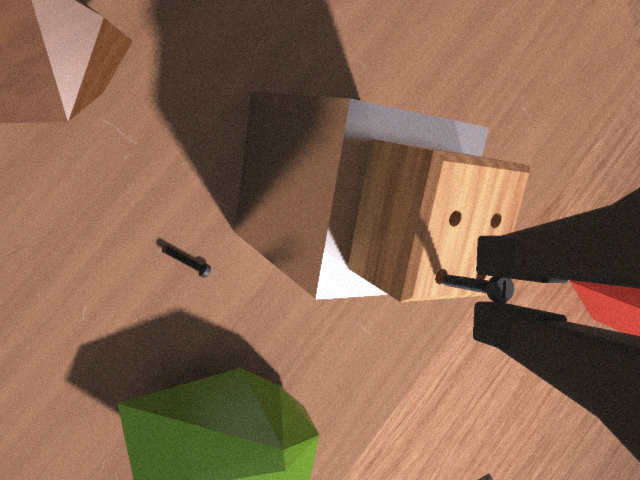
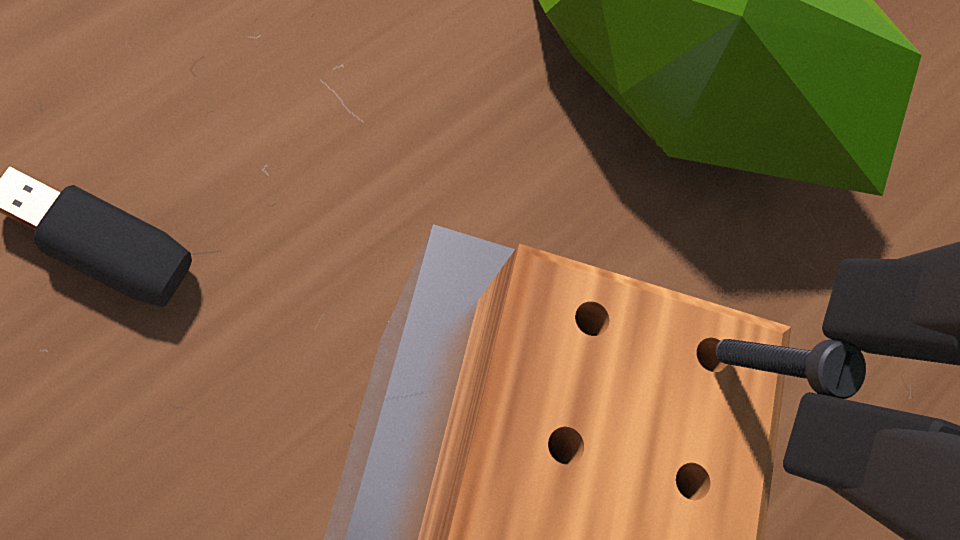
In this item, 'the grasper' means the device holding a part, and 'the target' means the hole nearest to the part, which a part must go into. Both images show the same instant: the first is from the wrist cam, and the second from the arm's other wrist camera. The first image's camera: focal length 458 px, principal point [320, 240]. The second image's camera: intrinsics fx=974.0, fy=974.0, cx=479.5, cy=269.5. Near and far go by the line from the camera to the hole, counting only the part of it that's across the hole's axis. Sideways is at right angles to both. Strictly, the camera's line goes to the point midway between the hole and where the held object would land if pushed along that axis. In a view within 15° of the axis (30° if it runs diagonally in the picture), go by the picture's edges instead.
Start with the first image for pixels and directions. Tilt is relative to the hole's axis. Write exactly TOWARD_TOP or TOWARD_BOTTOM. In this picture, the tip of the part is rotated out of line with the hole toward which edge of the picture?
TOWARD_BOTTOM

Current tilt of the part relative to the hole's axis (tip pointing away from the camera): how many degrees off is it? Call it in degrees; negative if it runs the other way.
17.1

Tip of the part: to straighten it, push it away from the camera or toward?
Toward

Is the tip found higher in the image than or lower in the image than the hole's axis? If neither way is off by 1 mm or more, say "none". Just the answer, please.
none

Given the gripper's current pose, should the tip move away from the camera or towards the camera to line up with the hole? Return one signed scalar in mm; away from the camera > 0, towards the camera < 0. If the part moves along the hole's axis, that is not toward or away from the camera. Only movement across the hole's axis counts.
0.4

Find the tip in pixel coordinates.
[446, 280]

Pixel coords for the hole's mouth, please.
[441, 276]

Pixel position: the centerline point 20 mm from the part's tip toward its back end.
[503, 289]

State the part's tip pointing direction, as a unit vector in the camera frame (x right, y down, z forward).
[-0.33, -0.01, 0.94]

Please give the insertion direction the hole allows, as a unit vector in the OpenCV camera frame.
[-0.49, -0.29, 0.82]

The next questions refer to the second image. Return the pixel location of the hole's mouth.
[712, 354]

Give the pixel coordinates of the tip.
[725, 351]

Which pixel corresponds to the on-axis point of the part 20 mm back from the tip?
[841, 370]

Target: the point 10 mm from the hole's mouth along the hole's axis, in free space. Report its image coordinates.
[752, 334]

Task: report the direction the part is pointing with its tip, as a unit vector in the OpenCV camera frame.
[-0.33, -0.01, 0.94]

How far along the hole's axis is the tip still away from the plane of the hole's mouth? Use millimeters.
2.4 mm

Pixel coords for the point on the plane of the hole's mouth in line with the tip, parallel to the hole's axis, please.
[716, 355]

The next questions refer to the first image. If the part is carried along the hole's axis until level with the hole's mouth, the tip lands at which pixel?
[440, 276]
